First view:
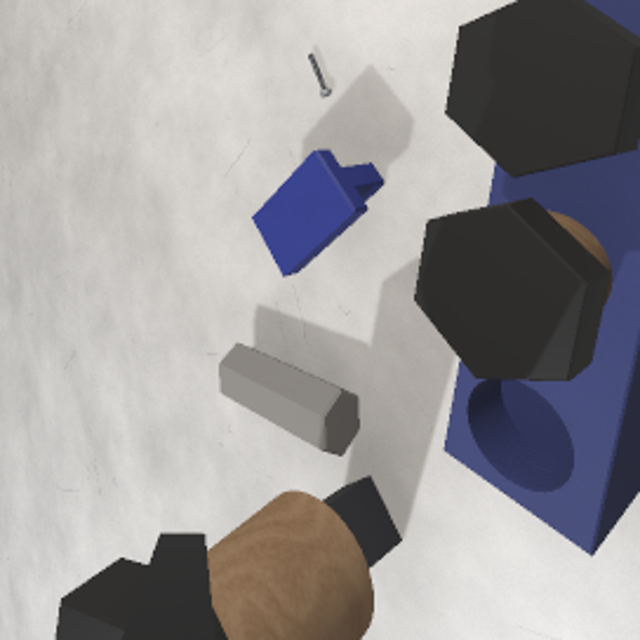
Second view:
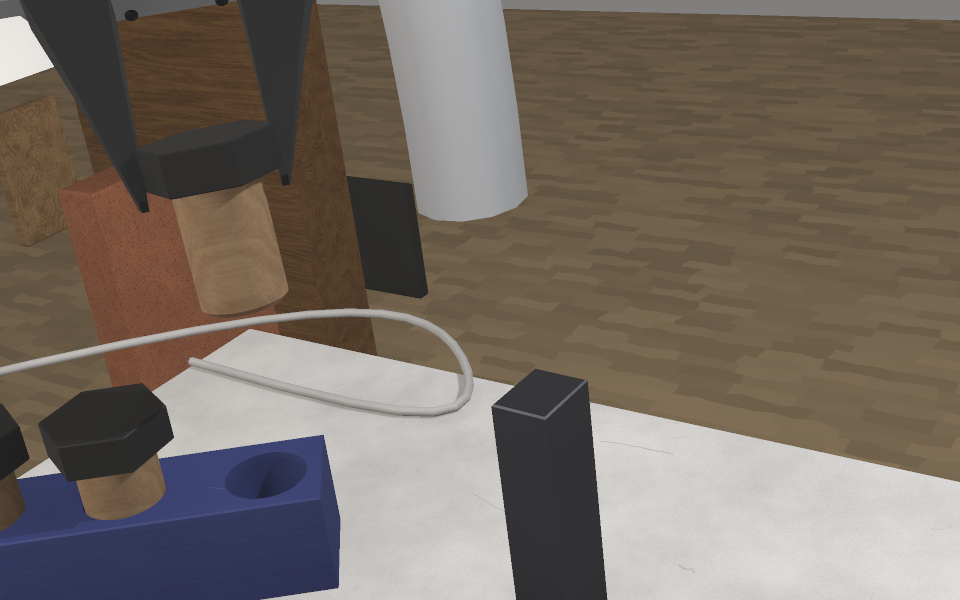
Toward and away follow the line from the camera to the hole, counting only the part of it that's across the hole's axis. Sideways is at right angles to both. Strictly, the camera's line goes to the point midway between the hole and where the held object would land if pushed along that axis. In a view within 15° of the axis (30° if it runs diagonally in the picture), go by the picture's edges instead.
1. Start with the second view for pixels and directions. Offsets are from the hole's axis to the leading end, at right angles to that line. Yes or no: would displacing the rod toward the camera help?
No

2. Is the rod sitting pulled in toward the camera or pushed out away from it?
Pulled in toward the camera, 11.8 mm.

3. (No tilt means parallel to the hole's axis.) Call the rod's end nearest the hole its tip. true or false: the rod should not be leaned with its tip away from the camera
false

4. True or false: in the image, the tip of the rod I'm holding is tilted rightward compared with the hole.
True

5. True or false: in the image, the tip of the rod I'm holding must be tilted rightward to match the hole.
False

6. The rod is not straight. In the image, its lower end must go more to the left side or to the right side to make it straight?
left

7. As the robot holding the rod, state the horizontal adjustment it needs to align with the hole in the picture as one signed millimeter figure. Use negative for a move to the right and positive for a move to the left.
+6.4 mm
